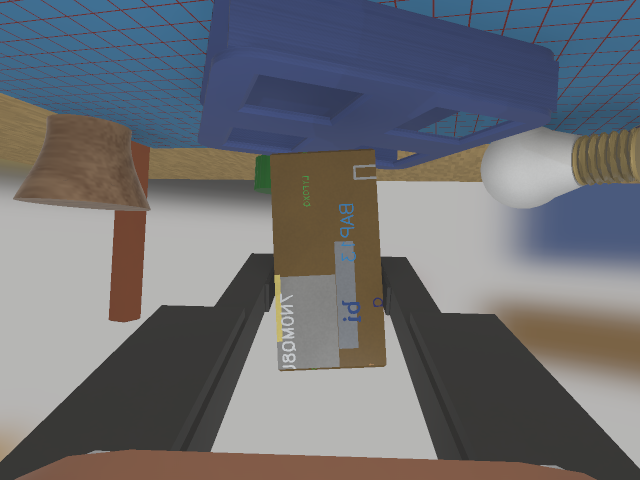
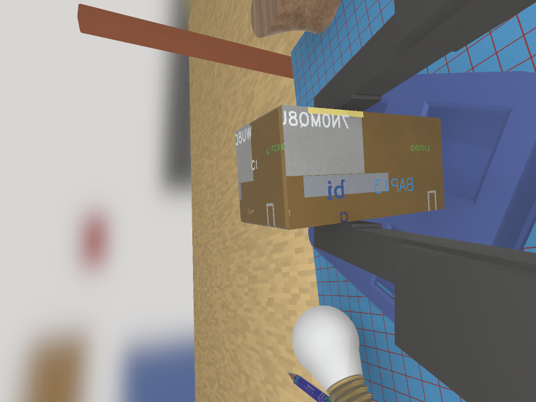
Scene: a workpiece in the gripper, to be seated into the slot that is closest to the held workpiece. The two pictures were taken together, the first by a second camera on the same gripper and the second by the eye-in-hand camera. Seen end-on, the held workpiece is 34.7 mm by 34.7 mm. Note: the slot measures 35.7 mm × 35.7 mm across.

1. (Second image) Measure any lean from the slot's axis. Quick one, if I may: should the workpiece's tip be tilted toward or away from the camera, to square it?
Toward
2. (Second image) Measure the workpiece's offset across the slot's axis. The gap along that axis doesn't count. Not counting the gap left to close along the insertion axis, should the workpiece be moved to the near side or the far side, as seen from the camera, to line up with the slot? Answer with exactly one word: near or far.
near
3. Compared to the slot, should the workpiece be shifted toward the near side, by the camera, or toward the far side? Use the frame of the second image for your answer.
Toward the near side, 3.0 mm.
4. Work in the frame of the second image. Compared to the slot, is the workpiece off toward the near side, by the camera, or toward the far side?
Toward the far side, 3.0 mm.
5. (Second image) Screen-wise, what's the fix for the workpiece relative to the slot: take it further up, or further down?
Take it further up on the screen.
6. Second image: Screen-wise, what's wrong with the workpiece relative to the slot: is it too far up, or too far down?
It's too far down on the screen.
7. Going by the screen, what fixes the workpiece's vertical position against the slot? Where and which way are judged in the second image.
Bring it higher
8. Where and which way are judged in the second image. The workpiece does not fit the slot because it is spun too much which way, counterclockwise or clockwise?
counterclockwise
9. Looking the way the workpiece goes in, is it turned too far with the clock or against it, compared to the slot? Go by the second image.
Against it
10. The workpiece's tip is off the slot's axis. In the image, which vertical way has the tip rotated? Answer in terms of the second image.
Up
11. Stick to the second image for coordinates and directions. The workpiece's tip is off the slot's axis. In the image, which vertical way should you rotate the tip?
Down
